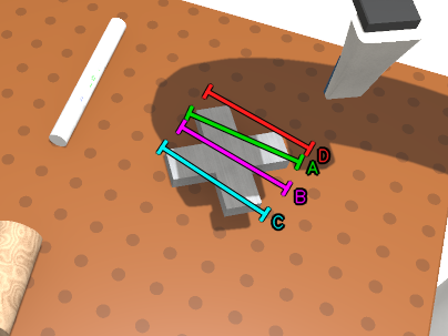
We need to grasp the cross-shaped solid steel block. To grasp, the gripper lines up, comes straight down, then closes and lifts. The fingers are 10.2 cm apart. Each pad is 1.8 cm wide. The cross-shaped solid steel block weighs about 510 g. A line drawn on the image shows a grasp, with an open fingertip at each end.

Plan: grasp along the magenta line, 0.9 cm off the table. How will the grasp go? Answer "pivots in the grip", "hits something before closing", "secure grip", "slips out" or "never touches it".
secure grip
